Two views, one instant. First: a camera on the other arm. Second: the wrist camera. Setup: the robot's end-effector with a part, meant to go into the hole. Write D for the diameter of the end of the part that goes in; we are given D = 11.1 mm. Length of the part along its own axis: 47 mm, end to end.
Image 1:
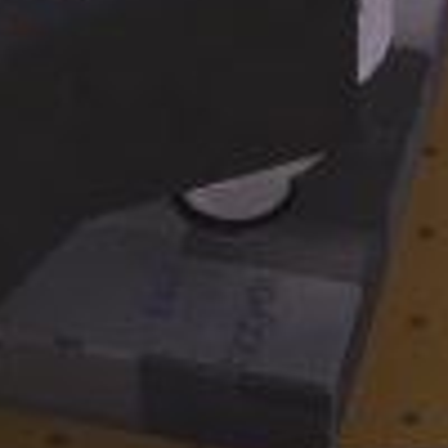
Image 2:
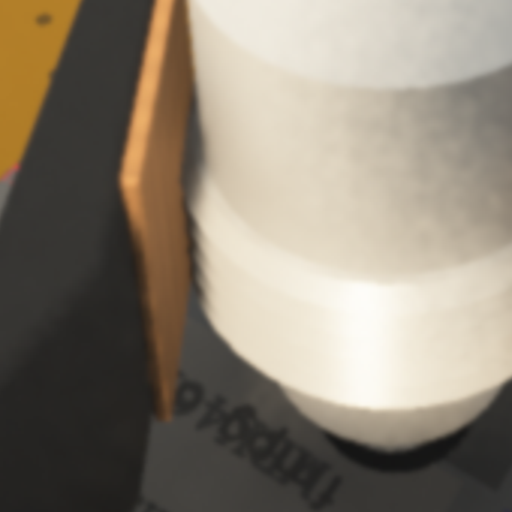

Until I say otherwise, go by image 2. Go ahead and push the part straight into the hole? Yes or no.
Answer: Yes. It's lined up and straight, so push it straight in.
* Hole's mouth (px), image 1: (232, 188)
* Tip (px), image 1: (234, 184)
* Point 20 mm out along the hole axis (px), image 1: (229, 27)
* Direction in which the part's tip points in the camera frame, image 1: [0.11, 0.68, 0.73]
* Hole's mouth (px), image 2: (395, 394)
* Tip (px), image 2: (391, 390)
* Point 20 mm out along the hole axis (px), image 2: (396, 228)
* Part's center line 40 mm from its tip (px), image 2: (391, 21)
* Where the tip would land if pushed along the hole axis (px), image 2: (391, 391)
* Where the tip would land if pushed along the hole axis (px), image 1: (234, 185)
